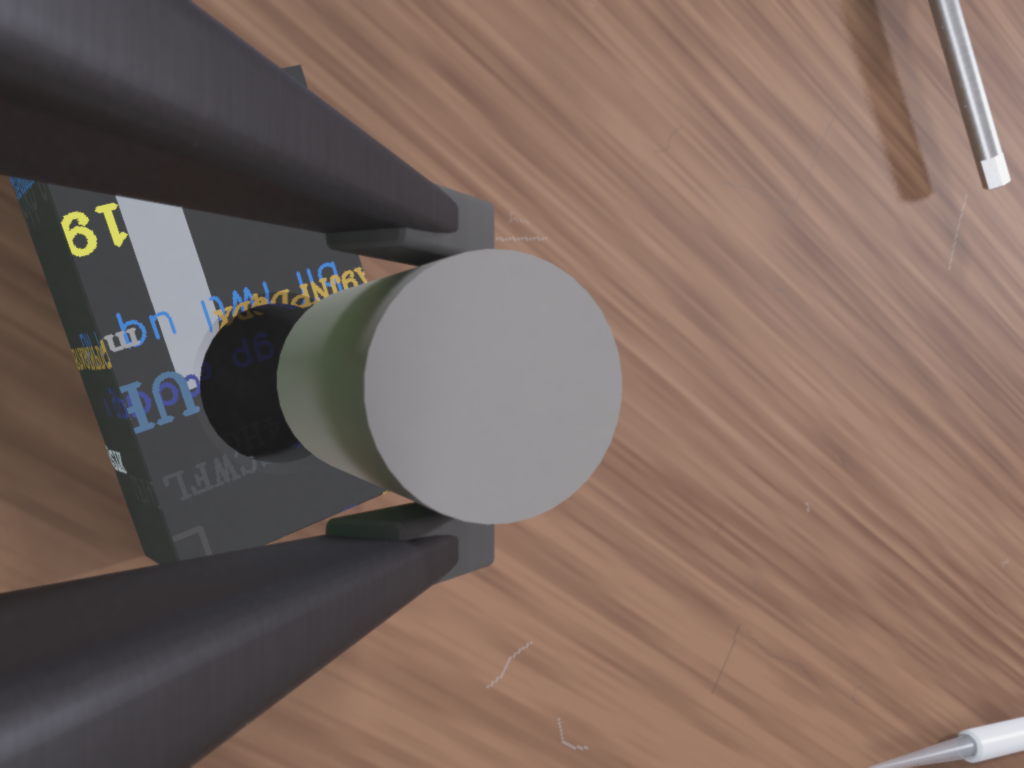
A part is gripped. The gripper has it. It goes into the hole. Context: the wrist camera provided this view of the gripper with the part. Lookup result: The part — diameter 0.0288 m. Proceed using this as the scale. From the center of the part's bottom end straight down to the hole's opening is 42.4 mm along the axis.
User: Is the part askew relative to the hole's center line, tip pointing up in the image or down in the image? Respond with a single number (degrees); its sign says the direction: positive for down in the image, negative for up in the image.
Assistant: -1
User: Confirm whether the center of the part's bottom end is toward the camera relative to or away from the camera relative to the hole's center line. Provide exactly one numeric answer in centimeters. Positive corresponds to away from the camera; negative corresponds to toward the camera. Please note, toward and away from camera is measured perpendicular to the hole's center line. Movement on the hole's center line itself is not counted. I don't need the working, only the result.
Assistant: -0.11
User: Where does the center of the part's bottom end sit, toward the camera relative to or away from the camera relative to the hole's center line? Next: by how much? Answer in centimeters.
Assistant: toward, 0.11 cm
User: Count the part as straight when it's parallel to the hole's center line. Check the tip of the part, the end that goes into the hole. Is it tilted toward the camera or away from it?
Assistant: Away from it
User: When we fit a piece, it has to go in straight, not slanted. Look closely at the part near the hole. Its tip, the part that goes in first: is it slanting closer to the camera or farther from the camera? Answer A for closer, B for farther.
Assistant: B
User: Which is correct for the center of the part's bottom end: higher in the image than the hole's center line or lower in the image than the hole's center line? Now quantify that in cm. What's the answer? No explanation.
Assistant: higher, 0.07 cm
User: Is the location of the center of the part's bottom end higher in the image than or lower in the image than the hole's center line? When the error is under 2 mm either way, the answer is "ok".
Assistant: ok
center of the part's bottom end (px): (371, 379)
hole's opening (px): (283, 383)
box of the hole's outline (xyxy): [203, 303, 358, 463]
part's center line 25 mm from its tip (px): (417, 382)
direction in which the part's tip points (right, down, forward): [-0.36, -0.02, 0.93]
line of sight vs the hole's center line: 20°
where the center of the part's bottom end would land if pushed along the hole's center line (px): (278, 379)
